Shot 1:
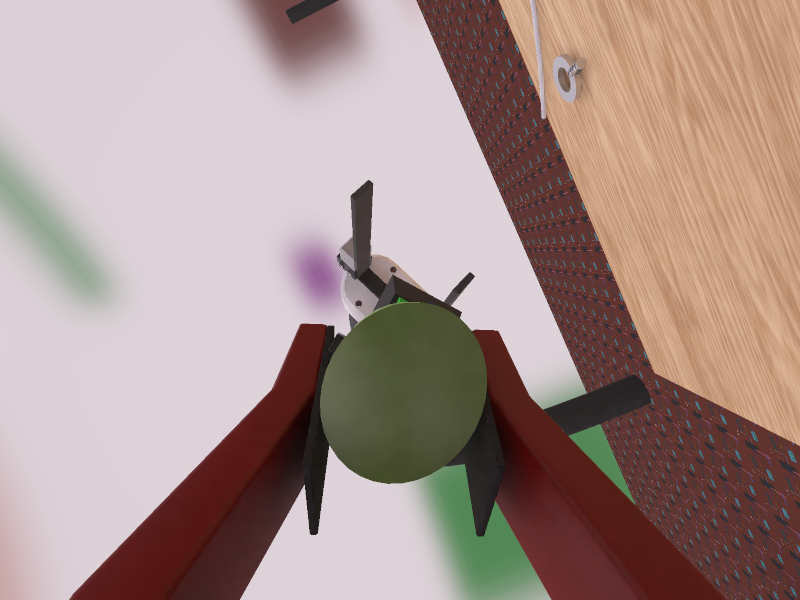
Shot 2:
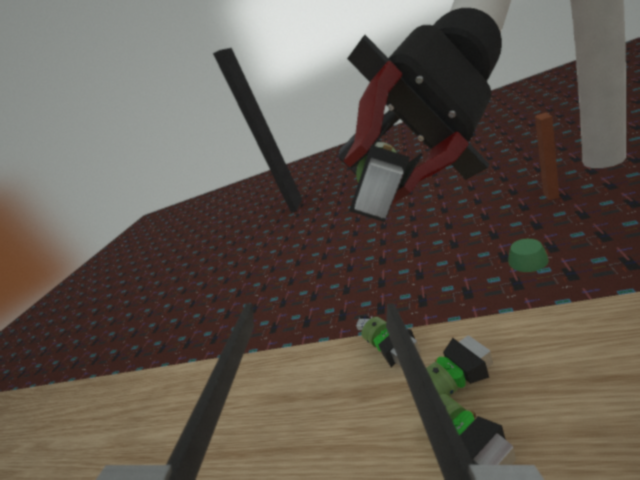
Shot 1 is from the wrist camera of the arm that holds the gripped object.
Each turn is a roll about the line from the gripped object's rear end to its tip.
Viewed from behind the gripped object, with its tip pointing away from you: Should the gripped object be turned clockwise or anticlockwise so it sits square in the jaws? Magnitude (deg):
26° anticlockwise

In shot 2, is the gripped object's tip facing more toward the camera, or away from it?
Toward
